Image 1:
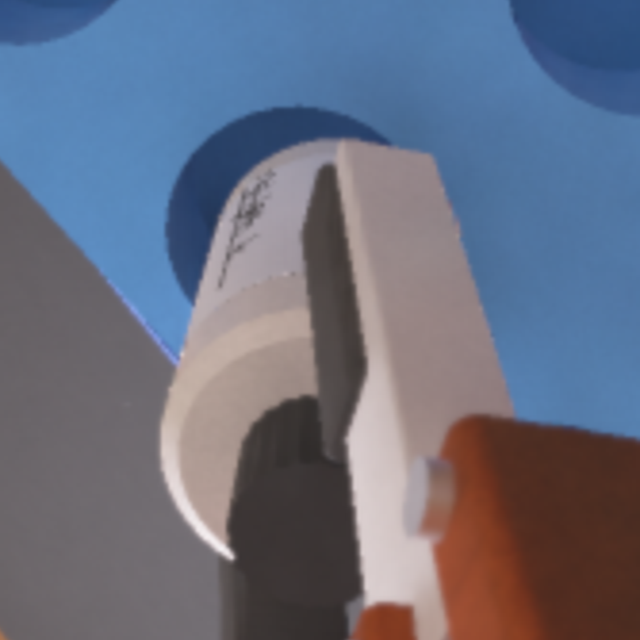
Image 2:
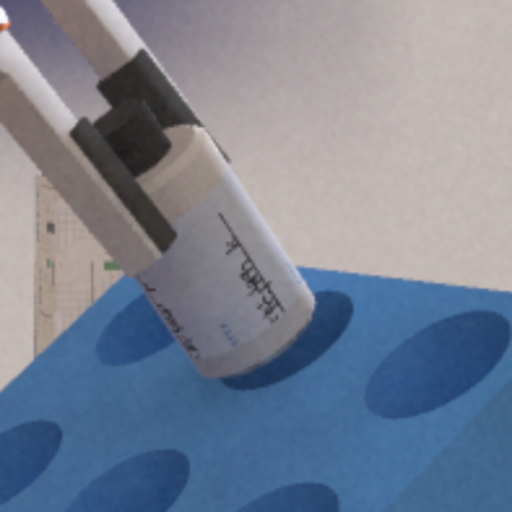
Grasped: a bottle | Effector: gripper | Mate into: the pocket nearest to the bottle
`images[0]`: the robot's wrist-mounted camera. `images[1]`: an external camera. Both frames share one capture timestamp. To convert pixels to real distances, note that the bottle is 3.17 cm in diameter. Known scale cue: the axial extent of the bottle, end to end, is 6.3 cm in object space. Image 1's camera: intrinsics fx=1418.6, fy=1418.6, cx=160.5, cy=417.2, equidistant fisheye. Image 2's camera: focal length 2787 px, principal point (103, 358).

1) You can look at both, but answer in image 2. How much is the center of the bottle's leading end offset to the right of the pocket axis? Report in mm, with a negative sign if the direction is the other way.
-5
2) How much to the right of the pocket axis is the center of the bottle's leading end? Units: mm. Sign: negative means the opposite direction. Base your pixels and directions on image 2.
-5
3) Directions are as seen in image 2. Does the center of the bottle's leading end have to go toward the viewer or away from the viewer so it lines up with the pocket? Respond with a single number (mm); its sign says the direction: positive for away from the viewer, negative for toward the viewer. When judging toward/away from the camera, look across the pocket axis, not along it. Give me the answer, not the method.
-2
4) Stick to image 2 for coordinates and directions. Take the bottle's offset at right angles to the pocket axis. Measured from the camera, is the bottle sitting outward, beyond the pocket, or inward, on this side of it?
Outward
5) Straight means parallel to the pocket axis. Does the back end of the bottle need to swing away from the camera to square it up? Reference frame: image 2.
No
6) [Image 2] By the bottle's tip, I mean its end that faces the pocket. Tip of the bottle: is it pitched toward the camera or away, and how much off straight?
Toward, 3°
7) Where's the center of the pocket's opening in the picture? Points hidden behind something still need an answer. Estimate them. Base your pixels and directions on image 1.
(298, 237)
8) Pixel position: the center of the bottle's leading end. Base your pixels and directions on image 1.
(339, 251)
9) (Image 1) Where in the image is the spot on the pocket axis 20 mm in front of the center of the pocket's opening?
(285, 295)
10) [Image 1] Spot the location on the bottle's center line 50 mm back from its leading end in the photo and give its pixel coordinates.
(321, 458)
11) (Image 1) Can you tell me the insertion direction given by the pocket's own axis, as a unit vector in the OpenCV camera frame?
[0.17, -0.45, 0.88]
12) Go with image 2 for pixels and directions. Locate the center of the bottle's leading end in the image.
(259, 340)
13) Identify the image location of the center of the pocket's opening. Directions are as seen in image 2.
(286, 339)
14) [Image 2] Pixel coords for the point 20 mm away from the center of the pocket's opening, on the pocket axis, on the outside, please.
(242, 273)
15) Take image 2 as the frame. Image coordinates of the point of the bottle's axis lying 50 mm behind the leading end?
(145, 167)
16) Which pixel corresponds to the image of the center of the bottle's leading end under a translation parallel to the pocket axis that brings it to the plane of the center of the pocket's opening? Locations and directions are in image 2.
(265, 348)
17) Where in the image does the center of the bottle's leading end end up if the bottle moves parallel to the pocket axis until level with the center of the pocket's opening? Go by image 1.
(340, 244)
